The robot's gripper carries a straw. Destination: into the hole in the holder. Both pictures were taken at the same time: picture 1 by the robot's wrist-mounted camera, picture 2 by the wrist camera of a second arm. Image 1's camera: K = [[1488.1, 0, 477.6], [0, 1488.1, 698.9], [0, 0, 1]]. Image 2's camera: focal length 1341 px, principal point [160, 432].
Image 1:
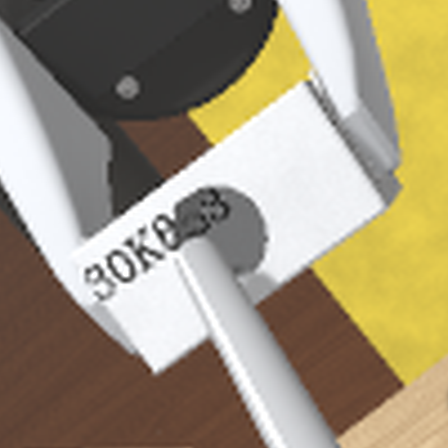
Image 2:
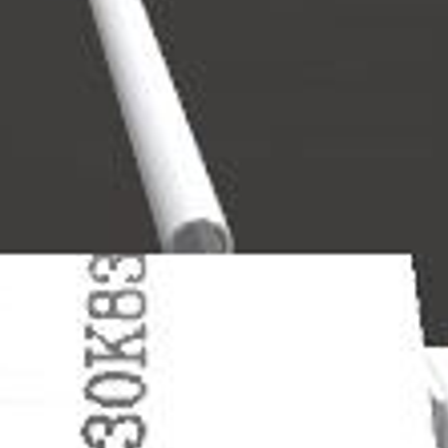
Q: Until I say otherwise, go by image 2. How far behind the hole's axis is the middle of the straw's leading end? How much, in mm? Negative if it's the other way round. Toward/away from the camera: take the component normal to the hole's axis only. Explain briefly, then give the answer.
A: Leading end at [199, 249], hole at [171, 322]
Gap along the axis ≈ 12.6 mm
Pushed straight in, it lands at [200, 331]
Its miss has a component of 9.4 px away from the viewer
Scale that way ≈ 5.34 px/mm
Offset = 9.4 / 5.34 = 1.8 mm
Answer: +1.8
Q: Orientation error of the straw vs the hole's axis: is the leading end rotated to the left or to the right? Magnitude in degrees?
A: 9 degrees right
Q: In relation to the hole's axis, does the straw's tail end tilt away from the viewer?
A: yes
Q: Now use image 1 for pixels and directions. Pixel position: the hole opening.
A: [220, 235]
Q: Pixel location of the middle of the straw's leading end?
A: [199, 261]
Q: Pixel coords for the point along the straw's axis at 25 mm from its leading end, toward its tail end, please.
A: [224, 305]
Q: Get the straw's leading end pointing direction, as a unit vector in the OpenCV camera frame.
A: [-0.31, -0.52, 0.79]
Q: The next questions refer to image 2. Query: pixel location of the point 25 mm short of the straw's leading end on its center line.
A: [168, 158]
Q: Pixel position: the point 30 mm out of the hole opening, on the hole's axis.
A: [170, 136]
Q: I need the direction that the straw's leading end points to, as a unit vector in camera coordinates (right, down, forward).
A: [0.14, 0.60, -0.79]
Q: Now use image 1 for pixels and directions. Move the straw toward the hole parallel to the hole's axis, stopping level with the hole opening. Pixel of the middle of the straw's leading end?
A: [210, 254]
